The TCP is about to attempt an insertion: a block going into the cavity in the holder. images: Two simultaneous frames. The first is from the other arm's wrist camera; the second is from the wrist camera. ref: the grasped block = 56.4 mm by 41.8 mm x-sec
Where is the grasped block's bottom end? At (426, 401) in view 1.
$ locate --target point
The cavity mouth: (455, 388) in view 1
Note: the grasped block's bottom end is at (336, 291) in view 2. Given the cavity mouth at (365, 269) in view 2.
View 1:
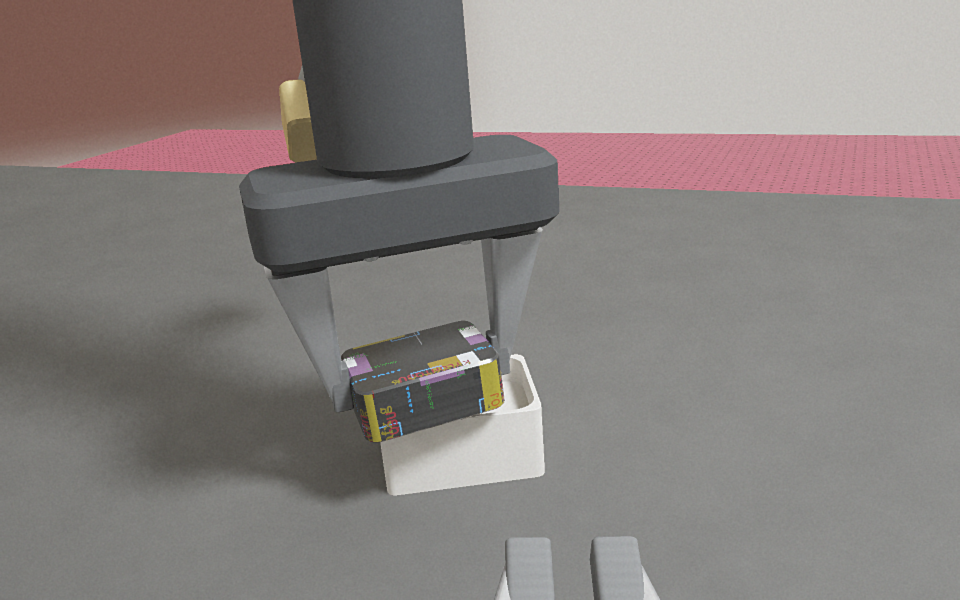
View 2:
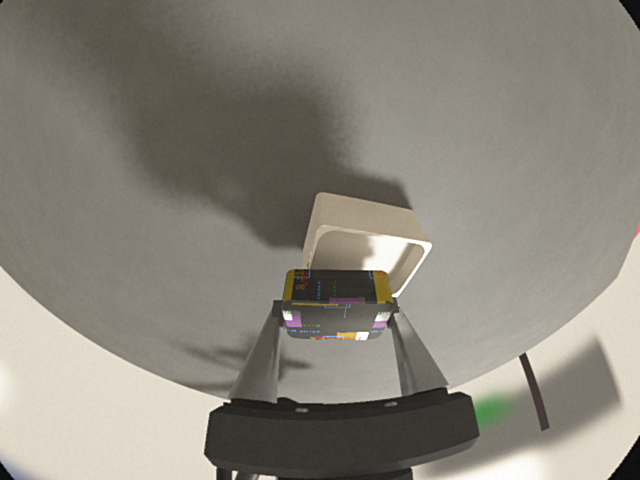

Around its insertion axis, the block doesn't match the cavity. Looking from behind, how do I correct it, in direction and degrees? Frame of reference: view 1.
Clockwise by 12°

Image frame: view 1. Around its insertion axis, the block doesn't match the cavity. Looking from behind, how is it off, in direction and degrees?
Counter-clockwise by 12°

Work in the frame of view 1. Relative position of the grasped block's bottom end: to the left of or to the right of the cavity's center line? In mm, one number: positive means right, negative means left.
-12.8

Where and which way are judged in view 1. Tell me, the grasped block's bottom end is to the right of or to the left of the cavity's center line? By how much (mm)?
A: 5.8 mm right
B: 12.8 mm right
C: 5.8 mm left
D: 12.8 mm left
D

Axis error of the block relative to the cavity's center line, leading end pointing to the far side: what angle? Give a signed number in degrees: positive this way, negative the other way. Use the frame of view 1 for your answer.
1

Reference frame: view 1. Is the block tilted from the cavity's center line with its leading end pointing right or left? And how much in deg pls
right, 3°

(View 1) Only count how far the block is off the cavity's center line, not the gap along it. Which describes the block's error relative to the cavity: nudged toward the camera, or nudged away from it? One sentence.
It's nudged toward the camera.

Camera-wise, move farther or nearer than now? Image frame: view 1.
Farther
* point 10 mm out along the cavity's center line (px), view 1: (453, 367)
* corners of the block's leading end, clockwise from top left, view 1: (350, 397), (474, 364), (506, 406), (370, 445)
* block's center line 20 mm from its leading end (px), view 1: (418, 358)
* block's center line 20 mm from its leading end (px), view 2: (336, 321)
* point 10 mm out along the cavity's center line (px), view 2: (368, 282)
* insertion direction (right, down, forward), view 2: [0.00, -0.63, 0.77]
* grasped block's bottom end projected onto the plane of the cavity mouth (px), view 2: (335, 285)
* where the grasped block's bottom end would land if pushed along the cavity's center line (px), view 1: (427, 412)

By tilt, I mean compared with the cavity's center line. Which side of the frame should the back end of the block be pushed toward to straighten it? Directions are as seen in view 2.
Right
